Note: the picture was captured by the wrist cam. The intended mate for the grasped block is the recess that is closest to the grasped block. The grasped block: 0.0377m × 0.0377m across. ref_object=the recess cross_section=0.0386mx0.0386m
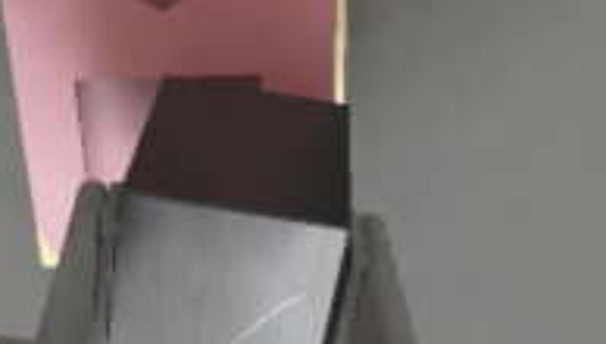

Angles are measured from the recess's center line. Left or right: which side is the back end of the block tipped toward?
Left
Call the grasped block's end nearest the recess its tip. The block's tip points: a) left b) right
b
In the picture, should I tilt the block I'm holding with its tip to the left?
Yes
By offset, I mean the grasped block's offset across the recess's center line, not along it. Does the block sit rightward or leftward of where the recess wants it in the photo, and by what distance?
Rightward, 15.0 mm
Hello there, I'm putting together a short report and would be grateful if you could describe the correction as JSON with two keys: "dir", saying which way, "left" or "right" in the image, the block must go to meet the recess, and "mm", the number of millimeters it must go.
{"dir": "left", "mm": 15.0}
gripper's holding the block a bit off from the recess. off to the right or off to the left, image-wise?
to the right
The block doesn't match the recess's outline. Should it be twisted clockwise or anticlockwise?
anticlockwise
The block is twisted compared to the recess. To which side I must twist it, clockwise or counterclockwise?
Counterclockwise
